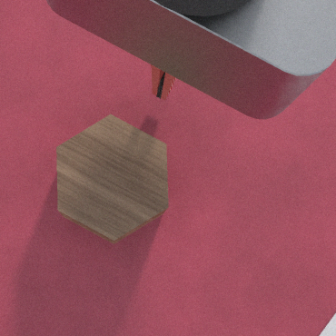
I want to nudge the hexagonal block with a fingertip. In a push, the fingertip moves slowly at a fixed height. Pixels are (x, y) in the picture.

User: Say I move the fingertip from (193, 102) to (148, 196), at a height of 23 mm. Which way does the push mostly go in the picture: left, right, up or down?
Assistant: down

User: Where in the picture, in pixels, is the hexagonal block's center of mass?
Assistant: (112, 182)

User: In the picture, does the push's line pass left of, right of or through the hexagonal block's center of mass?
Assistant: Right of it

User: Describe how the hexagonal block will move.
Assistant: It slides, and turns clockwise by about 30° (seen from above).
